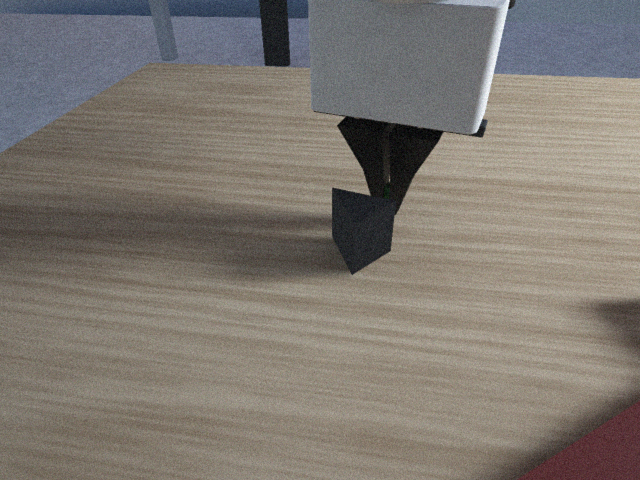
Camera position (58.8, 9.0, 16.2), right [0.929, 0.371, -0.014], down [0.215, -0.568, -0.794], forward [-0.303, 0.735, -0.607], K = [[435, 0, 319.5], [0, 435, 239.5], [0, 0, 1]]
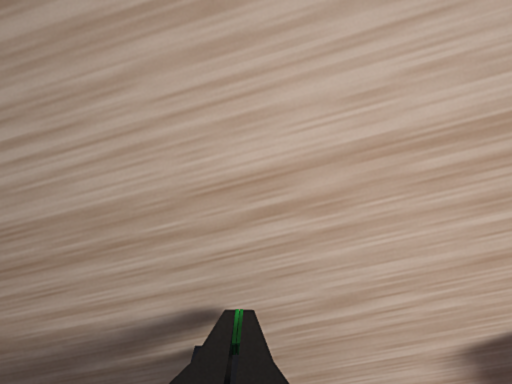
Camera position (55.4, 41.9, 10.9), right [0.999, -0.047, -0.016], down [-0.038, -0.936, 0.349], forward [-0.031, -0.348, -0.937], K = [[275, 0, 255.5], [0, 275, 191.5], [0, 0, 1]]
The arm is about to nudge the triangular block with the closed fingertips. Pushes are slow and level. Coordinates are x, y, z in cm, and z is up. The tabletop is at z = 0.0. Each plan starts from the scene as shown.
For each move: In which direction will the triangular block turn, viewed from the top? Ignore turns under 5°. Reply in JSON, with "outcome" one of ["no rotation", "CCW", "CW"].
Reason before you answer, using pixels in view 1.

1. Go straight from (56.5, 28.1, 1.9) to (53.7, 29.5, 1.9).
Center of mass: (359, 229)
Path: (414, 239) to (372, 215)
Looking along the push, its line passes 1.4 cm right of the center of mass.
Pushing on the right turns it counterclockwise.
Answer: {"outcome": "CCW"}

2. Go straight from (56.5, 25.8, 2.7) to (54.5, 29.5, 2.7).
Center of mass: (359, 229)
Path: (408, 253) to (386, 207)
Looking along the push, its line passes 1.7 cm right of the center of mass.
Pushing on the right turns it counterclockwise.
Answer: {"outcome": "CCW"}
